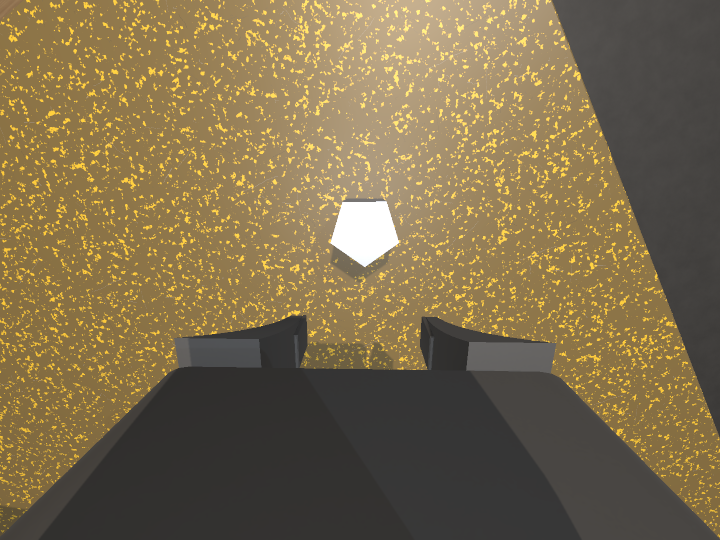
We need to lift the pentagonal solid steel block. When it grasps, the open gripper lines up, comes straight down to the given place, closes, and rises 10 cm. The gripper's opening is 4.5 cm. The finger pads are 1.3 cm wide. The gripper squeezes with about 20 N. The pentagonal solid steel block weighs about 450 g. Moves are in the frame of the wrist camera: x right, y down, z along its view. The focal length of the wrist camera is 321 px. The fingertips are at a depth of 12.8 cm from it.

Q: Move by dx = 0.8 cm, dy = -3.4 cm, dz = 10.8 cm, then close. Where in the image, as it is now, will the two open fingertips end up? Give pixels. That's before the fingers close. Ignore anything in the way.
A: (342, 256) and (404, 256)

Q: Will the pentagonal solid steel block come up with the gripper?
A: No.

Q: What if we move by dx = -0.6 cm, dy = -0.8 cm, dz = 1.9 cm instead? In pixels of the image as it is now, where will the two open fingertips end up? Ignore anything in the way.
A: (301, 303) and (399, 305)

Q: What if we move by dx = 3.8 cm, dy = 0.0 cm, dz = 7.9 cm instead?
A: (386, 307) and (456, 308)

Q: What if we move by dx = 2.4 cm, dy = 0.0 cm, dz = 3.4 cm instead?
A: (365, 317) and (455, 318)

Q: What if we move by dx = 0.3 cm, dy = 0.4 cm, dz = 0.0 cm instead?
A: (314, 341) and (427, 342)

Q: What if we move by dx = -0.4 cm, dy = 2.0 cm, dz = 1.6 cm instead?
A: (303, 369) and (404, 370)

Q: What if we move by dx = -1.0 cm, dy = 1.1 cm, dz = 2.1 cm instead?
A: (293, 345) and (390, 346)

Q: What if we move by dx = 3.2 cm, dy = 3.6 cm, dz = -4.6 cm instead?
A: (402, 502) and (580, 506)

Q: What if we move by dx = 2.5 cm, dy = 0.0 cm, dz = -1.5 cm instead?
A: (371, 337) and (499, 339)
